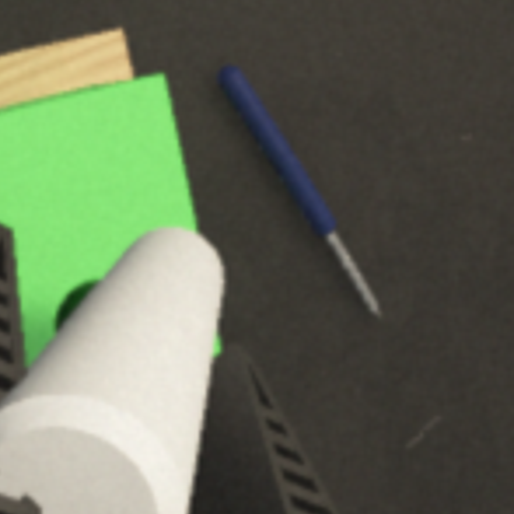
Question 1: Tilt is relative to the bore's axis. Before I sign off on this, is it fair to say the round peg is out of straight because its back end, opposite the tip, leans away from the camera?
No
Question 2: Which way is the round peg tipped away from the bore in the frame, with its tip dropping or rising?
rising
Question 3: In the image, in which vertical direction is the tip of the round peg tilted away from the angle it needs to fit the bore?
Up
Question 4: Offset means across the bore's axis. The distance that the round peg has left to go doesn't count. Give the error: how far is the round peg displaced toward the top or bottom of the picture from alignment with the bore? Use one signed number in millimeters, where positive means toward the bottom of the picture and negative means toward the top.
-14 mm
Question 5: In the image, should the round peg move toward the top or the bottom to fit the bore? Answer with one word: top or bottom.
bottom
